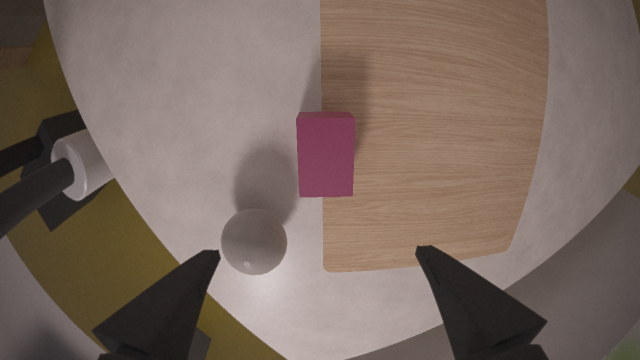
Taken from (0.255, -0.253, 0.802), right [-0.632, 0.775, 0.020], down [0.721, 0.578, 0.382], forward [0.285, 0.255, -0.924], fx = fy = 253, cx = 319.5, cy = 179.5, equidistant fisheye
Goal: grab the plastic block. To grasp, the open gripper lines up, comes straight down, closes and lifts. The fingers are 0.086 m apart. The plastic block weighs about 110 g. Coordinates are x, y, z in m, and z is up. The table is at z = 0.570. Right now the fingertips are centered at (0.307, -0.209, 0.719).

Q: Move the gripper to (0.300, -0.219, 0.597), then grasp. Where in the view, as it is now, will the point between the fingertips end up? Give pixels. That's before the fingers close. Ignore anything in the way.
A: (312, 148)

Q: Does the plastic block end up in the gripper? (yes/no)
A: yes

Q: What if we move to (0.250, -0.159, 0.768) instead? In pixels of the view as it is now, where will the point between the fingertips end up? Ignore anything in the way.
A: (544, 293)

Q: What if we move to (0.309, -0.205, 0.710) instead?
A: (321, 248)
